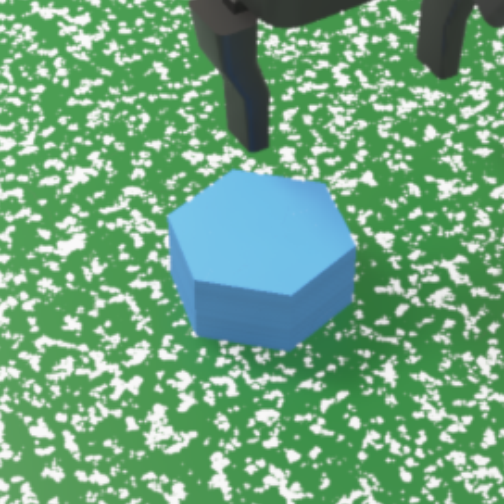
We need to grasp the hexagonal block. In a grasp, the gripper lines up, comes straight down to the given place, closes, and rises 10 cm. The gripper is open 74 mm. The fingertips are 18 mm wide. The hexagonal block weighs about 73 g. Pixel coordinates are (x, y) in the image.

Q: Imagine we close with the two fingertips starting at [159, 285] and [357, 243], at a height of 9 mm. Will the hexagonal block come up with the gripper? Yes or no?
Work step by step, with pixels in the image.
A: Way in: clear.
The fingers overlap it by 18 mm from their tips.
Width at the pads: 58 mm
Once gripped, the pads press on it head-on.
Weight: about 73 g
Center of mass: [260, 258], 2 mm horizontally from the middle of where it's gripped
The pads can hold that.
Answer: Yes
